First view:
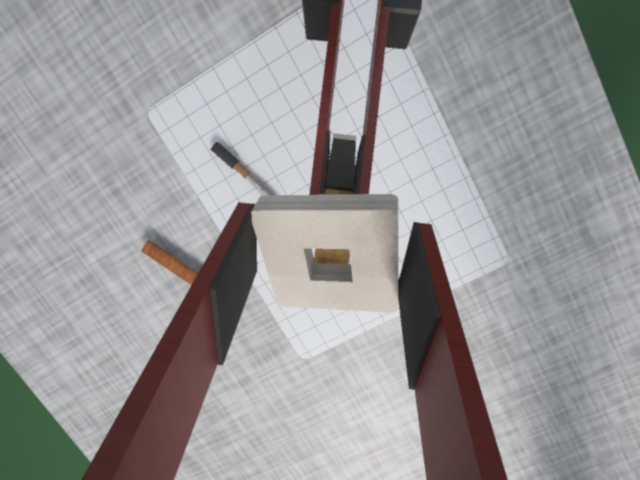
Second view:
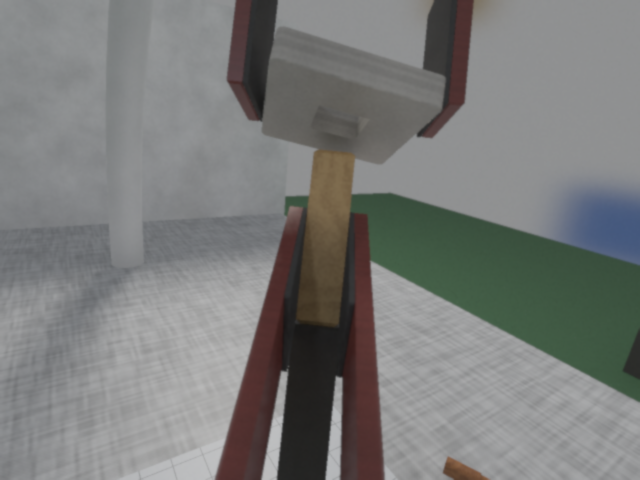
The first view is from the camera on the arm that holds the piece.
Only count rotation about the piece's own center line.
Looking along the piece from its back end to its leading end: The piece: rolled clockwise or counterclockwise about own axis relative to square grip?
Counterclockwise

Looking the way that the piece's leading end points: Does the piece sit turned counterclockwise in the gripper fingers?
Yes

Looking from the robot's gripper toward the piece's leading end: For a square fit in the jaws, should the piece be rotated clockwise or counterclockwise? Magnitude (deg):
Clockwise, 11°

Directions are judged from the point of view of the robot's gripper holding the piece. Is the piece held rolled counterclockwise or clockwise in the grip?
Counterclockwise
